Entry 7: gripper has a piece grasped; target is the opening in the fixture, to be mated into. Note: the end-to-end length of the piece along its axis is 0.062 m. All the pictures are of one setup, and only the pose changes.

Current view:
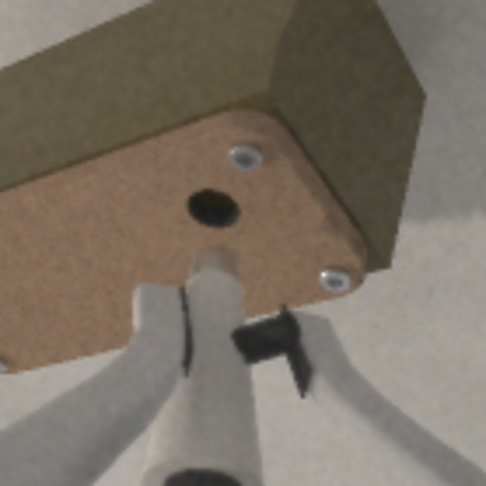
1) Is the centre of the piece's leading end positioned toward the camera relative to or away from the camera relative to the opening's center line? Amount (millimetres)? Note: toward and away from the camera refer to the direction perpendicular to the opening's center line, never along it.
away, 0.6 mm
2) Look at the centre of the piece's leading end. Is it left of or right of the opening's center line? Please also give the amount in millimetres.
right, 2.5 mm
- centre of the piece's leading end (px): [215, 261]
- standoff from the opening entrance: 10.2 mm

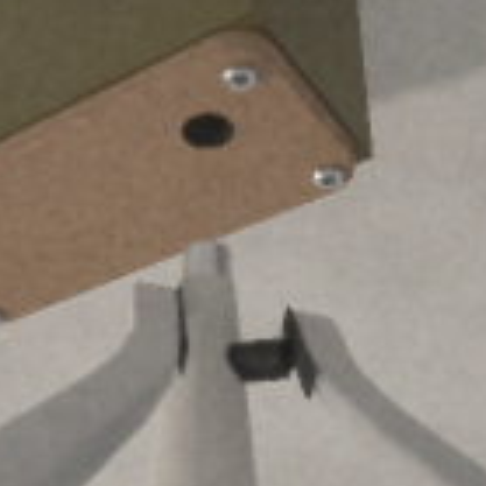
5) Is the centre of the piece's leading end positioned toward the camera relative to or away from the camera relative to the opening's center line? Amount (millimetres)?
away, 2.3 mm
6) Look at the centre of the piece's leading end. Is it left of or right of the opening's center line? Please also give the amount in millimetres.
left, 0.6 mm
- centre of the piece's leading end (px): [208, 249]
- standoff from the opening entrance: 22.9 mm

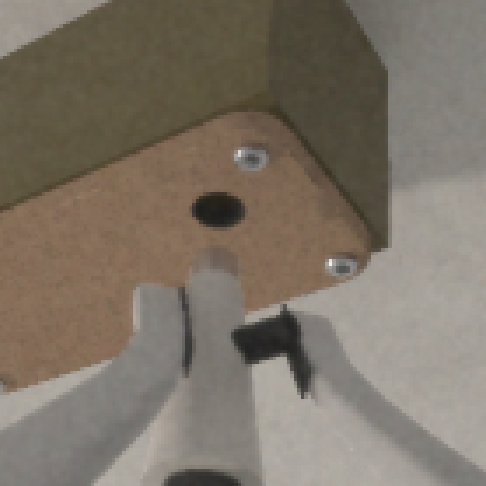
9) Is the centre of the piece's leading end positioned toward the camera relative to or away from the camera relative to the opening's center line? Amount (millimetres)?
0.0 mm
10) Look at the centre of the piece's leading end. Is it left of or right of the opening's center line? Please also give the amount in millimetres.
0.0 mm
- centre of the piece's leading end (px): [215, 261]
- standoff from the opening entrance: 10.8 mm

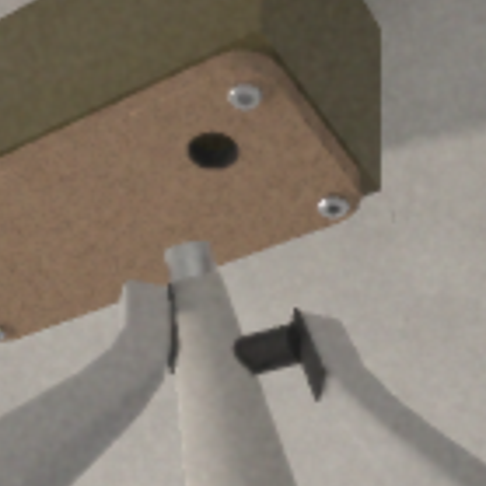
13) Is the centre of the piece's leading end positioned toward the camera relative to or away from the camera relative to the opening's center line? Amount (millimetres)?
toward, 0.5 mm
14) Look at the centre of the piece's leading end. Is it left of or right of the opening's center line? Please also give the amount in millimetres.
left, 3.0 mm
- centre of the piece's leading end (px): [187, 246]
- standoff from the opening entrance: 21.9 mm

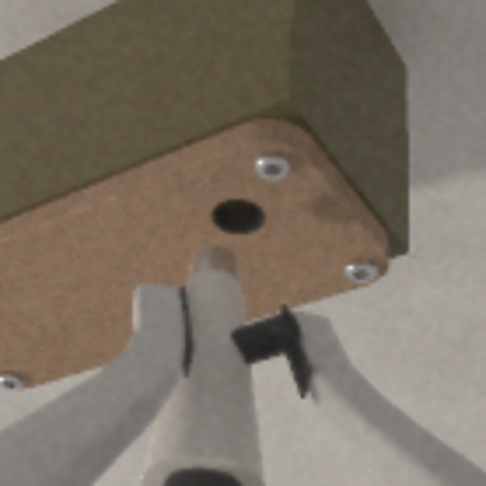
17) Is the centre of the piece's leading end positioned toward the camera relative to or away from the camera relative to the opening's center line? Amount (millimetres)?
toward, 0.6 mm
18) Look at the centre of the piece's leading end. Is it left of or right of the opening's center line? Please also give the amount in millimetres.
left, 3.2 mm
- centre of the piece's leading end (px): [215, 261]
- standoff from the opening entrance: 10.0 mm

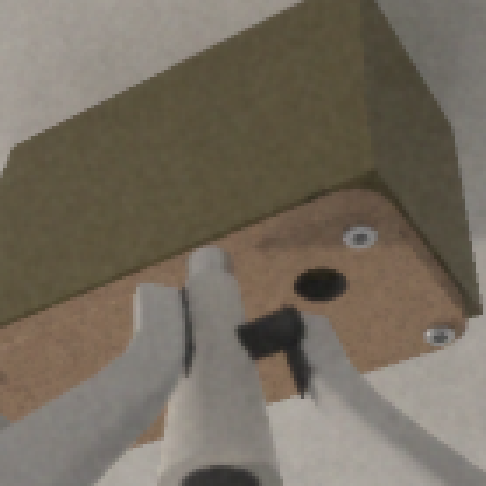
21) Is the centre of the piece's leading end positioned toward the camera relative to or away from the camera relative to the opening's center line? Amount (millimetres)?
toward, 12.1 mm
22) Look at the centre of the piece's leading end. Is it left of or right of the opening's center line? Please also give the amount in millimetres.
left, 17.6 mm
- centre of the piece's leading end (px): [210, 262]
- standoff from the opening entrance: 4.7 mm

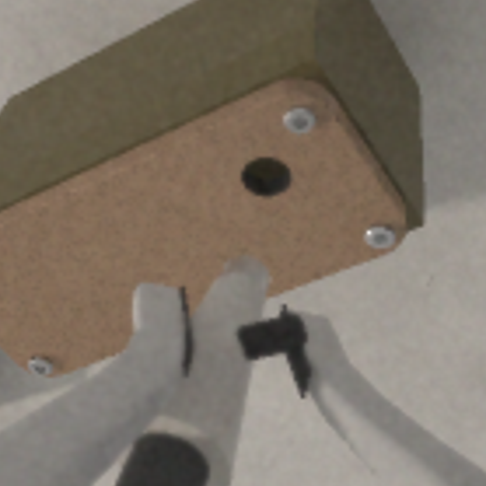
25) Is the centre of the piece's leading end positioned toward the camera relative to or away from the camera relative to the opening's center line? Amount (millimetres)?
toward, 0.9 mm
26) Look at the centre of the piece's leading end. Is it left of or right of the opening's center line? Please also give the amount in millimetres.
left, 2.2 mm
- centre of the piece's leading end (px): [247, 273]
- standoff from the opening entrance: 25.7 mm

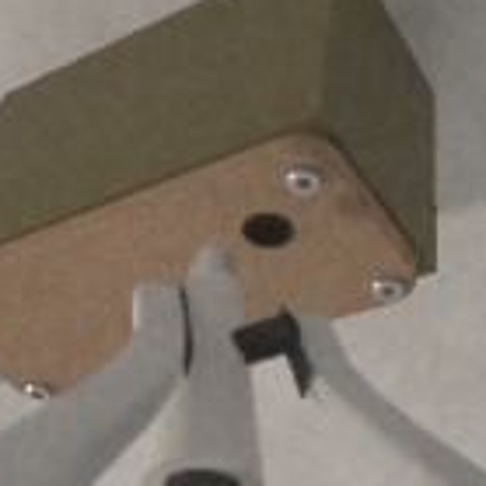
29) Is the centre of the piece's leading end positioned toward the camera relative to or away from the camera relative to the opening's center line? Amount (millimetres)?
toward, 5.0 mm
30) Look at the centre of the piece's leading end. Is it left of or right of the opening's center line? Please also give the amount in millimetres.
left, 8.0 mm
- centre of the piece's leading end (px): [215, 261]
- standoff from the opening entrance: 12.0 mm
